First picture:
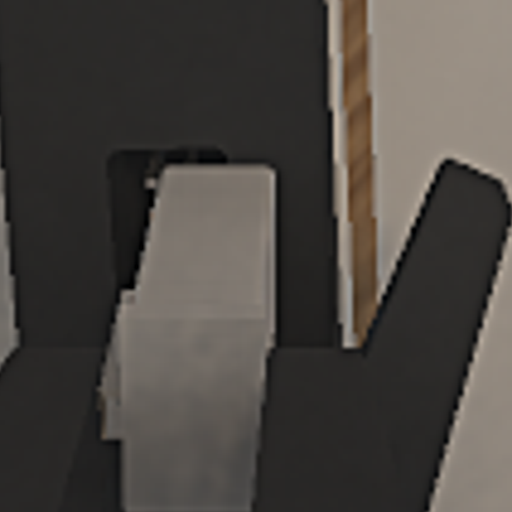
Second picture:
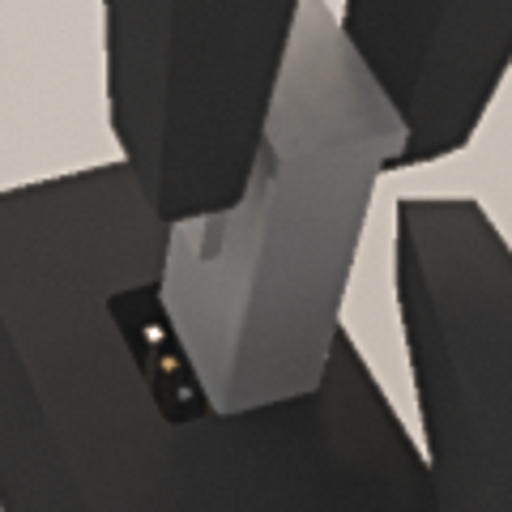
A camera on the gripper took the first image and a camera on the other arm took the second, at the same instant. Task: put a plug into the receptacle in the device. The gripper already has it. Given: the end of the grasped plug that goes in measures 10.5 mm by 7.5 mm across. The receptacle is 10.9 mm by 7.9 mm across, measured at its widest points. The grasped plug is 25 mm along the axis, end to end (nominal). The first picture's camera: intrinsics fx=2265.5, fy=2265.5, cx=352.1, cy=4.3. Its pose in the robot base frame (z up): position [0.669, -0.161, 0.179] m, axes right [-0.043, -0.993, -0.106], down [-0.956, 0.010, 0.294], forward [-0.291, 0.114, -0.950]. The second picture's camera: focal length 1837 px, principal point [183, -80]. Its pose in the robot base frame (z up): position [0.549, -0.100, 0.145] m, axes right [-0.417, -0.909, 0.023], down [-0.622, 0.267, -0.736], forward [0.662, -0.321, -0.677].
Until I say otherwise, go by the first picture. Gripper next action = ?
Twist the plug 2 degrees anticlockwise, as seen from its tail end. Shift the plug 3 mm to the left. Then guide it straight in.
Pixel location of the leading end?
[219, 239]
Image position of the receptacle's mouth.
[171, 226]
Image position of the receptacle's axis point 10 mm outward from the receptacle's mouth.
[158, 288]
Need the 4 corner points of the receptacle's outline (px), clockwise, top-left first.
[105, 151], [226, 146], [235, 299], [117, 304]
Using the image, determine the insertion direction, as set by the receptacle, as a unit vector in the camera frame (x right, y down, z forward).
[0.00, -0.29, 0.96]
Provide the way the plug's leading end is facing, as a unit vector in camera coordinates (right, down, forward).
[0.00, -0.29, 0.96]
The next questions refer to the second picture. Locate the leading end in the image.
[238, 341]
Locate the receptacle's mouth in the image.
[189, 344]
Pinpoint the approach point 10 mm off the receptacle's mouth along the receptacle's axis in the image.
[208, 246]
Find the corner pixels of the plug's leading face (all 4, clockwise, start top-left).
[156, 293], [257, 268], [322, 390], [217, 420]
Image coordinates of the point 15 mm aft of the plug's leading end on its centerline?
[272, 190]
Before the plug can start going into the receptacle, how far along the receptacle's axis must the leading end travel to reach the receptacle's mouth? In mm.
0 mm
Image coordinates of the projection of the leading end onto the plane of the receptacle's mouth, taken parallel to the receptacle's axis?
[237, 342]
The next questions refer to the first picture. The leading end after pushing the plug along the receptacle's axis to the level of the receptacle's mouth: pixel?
[219, 238]
